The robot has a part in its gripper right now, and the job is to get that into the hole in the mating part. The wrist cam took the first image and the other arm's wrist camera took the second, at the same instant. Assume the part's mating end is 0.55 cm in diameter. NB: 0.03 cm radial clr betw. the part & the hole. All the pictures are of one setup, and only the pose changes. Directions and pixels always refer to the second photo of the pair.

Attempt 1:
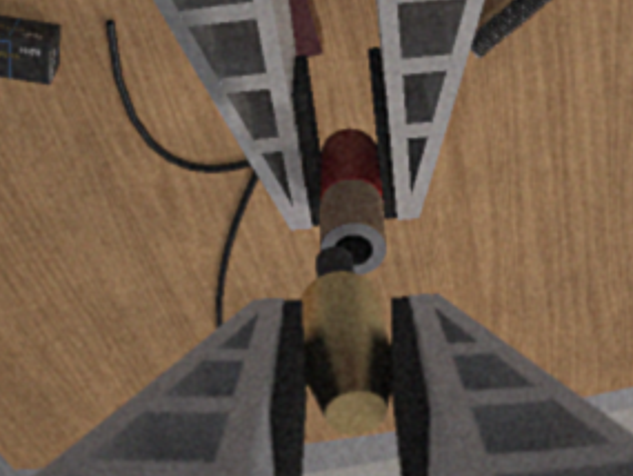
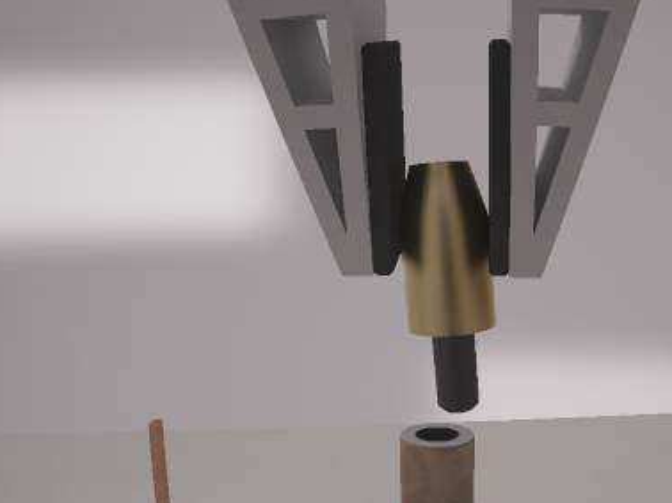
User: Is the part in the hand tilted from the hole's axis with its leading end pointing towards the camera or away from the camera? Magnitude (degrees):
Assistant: away, 1.9°
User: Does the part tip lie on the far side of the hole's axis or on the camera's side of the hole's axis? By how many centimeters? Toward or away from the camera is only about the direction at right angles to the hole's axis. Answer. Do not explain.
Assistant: camera's side, 0.21 cm
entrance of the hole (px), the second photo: (437, 434)
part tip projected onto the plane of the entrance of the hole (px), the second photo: (458, 440)
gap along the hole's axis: 0.44 cm

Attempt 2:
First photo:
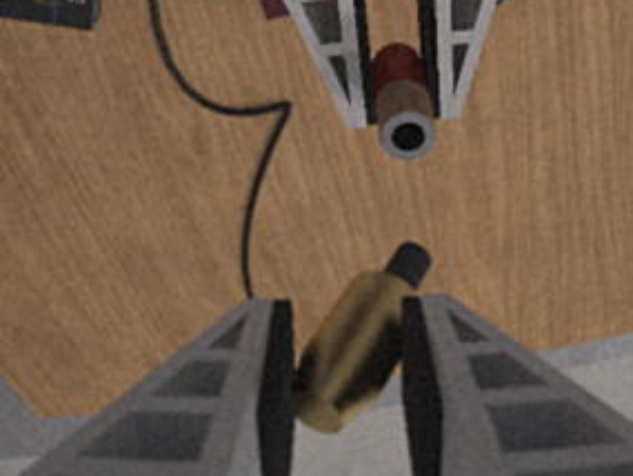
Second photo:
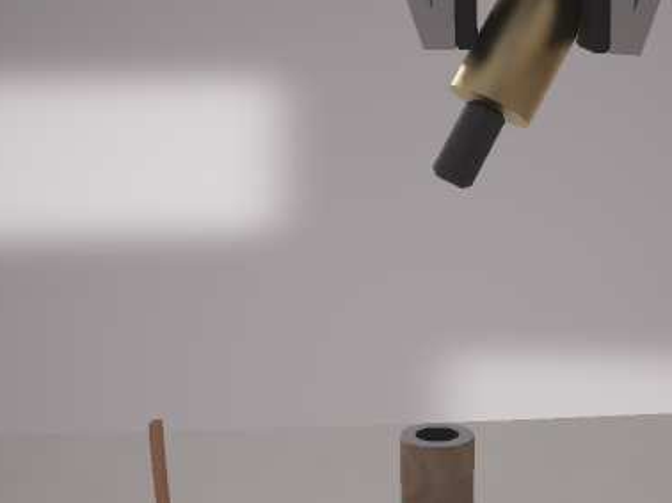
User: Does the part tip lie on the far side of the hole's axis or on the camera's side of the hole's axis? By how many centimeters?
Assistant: camera's side, 0.08 cm
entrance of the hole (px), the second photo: (437, 434)
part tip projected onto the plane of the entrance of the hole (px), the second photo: (448, 436)
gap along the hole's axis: 3.37 cm

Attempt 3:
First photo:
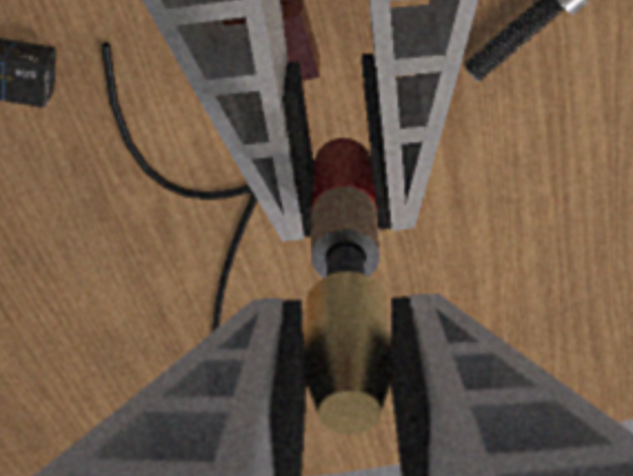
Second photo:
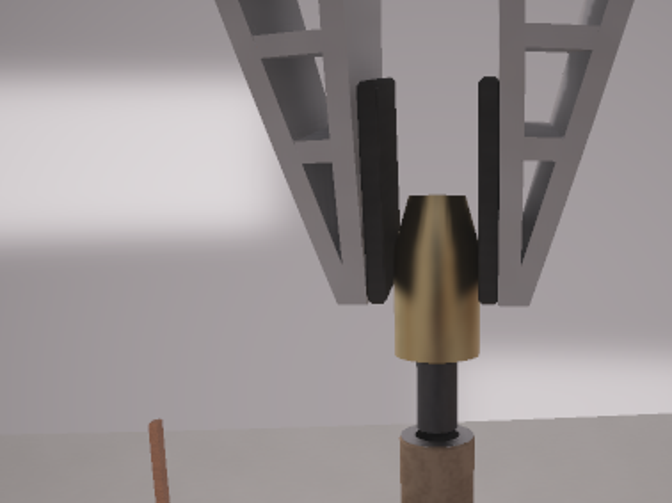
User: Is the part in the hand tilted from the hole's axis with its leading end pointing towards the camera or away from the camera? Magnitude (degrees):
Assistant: 0.0°
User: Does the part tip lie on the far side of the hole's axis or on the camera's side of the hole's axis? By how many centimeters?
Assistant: 0.00 cm
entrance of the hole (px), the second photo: (437, 434)
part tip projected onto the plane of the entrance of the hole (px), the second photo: (437, 434)
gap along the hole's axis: 0.03 cm
